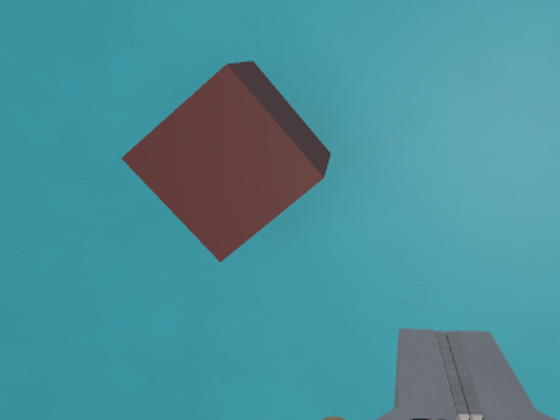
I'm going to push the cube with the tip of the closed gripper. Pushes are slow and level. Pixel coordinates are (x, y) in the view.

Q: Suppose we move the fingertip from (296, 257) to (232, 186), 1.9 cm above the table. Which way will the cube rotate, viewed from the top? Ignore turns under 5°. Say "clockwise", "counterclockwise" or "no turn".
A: clockwise
